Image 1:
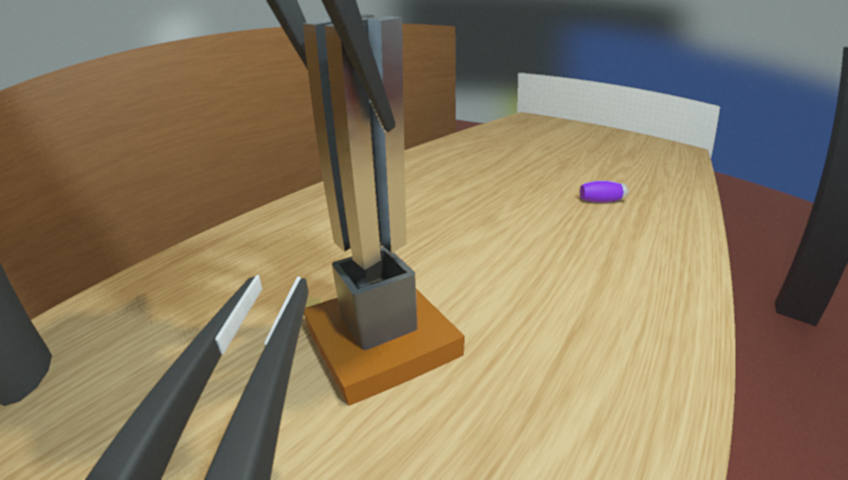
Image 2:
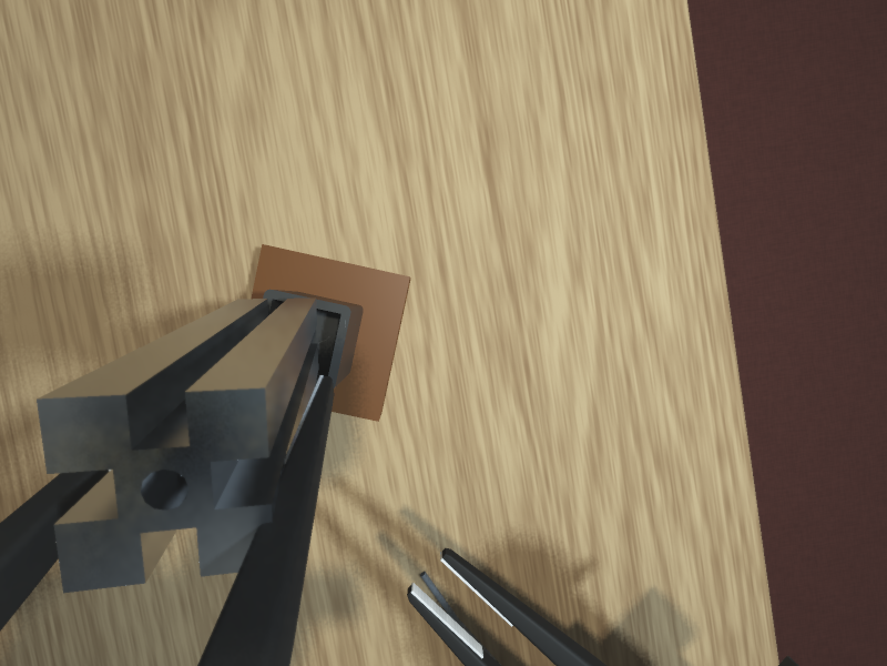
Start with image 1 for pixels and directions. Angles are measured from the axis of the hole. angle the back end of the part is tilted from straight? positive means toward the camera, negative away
+11.7°

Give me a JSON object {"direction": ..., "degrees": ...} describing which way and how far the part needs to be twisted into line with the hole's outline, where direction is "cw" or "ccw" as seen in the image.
{"direction": "cw", "degrees": 12.7}

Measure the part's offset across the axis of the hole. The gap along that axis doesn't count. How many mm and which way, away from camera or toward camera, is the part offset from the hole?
5.7 mm away from the camera.
